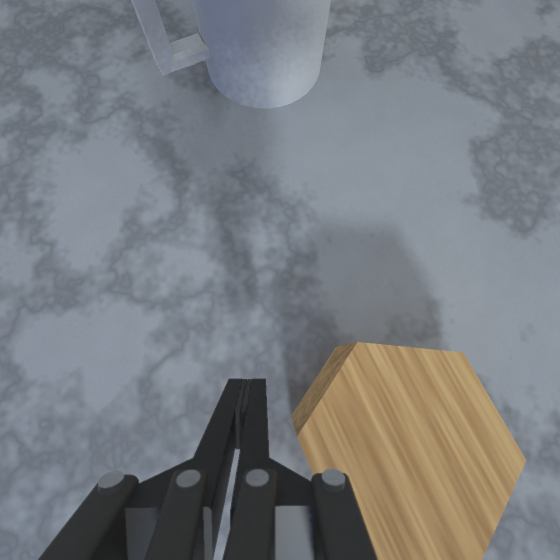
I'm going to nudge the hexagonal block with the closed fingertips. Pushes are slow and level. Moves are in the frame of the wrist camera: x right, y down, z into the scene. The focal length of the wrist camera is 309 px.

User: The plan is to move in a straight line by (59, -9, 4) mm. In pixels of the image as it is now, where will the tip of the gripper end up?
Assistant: (401, 367)

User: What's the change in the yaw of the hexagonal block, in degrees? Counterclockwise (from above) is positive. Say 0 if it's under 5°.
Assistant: -29

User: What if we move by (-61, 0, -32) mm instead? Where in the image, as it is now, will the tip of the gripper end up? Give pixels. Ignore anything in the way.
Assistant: (6, 439)

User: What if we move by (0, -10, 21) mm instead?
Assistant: (252, 353)

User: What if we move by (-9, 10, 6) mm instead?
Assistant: (225, 413)

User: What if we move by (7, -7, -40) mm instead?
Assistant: (257, 428)

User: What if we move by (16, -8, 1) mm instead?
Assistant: (290, 373)

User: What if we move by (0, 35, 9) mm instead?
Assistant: (249, 474)

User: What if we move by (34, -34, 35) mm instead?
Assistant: (324, 298)

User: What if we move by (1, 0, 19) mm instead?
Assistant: (254, 378)
